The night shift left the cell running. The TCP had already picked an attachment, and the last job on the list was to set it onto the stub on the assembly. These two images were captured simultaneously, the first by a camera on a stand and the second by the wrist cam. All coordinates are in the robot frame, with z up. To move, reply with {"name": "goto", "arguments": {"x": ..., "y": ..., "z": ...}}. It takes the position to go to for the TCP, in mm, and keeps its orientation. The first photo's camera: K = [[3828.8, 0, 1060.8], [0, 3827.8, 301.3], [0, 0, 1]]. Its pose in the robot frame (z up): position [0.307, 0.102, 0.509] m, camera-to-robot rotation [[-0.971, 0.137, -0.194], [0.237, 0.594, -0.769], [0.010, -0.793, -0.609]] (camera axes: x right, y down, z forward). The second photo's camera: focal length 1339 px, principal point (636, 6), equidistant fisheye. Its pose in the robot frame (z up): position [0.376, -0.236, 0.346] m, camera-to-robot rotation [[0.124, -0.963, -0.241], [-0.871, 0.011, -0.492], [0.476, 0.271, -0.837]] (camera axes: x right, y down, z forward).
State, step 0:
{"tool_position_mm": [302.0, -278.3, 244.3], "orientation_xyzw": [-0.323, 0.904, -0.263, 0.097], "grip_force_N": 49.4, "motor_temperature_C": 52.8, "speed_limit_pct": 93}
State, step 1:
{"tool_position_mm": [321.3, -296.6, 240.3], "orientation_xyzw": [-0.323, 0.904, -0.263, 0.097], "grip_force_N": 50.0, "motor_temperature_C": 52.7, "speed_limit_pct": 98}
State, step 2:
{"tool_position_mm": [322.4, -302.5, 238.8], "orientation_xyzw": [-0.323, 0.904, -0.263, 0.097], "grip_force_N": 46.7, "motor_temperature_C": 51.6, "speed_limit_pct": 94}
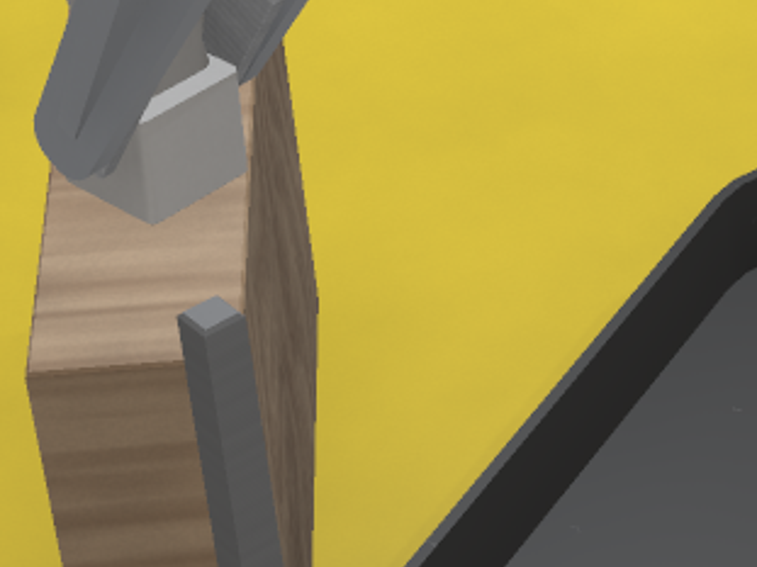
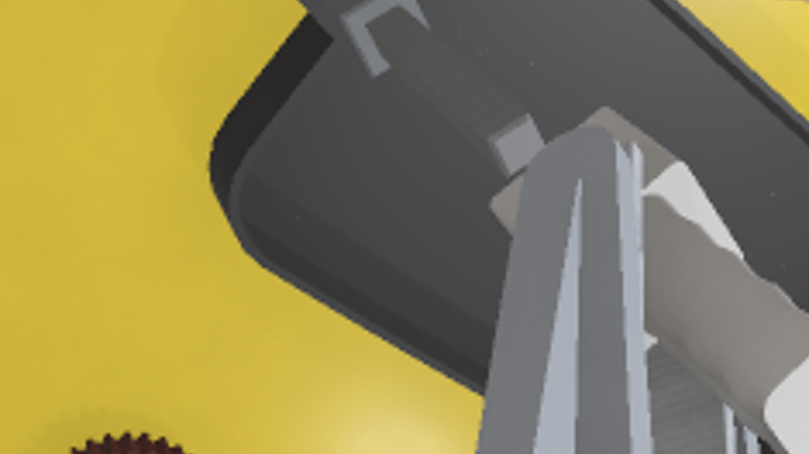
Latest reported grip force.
46.7 N
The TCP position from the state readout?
[322.4, -302.5, 238.8]
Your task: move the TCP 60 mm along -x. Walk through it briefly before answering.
Now at [322.4, -302.5, 238.8]
Move by [-60.0, 0.0, 0.0]
x: 322.4 - 60.0 = 262.4
y: -302.5 + 0.0 = -302.5
z: 238.8 + 0.0 = 238.8
Answer: {"name": "goto", "arguments": {"x": 262.4, "y": -302.5, "z": 238.8}}
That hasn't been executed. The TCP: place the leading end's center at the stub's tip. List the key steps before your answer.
Now at [322.4, -302.5, 238.8]
Move by [-3.6, -4.2, -25.3]
x: 322.4 - 3.6 = 318.8
y: -302.5 - 4.2 = -306.7
z: 238.8 - 25.3 = 213.5
Answer: {"name": "goto", "arguments": {"x": 318.8, "y": -306.7, "z": 213.5}}
